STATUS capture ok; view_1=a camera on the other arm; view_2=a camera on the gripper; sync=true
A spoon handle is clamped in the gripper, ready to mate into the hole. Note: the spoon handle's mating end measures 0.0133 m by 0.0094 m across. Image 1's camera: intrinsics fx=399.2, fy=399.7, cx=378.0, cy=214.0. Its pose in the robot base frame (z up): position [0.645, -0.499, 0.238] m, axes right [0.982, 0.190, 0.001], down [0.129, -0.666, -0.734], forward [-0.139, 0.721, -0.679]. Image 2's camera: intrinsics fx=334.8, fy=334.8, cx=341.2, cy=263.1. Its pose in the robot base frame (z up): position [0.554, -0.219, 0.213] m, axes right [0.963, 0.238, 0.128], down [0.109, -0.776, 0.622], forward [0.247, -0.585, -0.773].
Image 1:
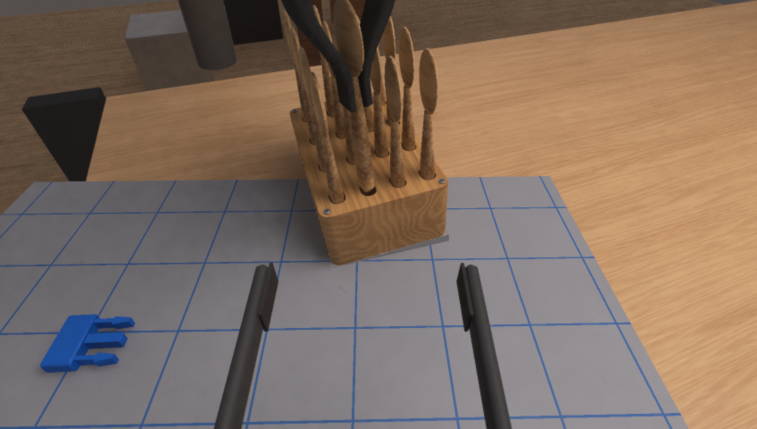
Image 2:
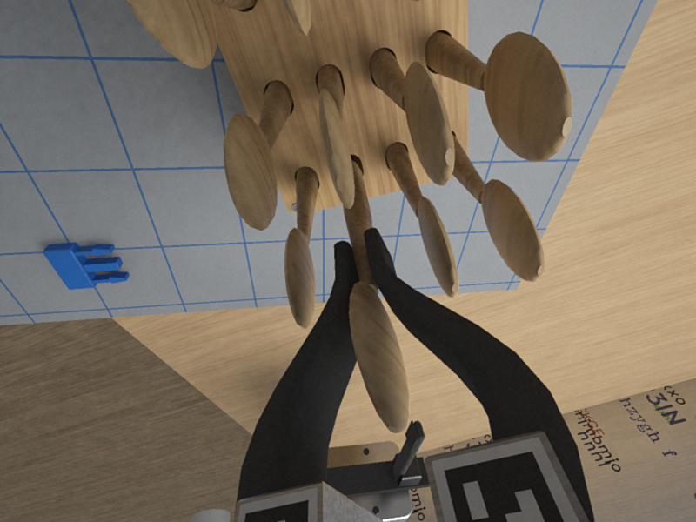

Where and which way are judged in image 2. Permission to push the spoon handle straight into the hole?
Not yet. Turn the spoon handle 18° clockwise, as seen from its back end. Then slide it straight in.

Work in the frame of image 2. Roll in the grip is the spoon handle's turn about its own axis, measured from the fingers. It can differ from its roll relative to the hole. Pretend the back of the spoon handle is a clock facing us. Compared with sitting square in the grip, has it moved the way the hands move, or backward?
It has moved backward, 6°.

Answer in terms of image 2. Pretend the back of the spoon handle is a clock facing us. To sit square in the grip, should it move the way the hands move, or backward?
It should move the way the hands move, 6°.
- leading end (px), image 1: [366, 188]
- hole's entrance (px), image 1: [367, 189]
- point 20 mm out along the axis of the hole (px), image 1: [365, 167]
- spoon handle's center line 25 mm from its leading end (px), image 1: [363, 160]
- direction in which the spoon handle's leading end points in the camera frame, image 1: [0.07, 0.71, 0.70]
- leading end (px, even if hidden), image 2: [350, 168]
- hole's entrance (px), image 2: [351, 169]
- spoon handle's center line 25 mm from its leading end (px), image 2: [354, 193]
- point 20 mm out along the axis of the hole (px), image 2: [354, 188]
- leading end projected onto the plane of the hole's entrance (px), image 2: [350, 168]
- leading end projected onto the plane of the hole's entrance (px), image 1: [366, 188]

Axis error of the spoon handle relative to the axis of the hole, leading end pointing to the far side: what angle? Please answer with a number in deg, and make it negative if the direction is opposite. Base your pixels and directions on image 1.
0
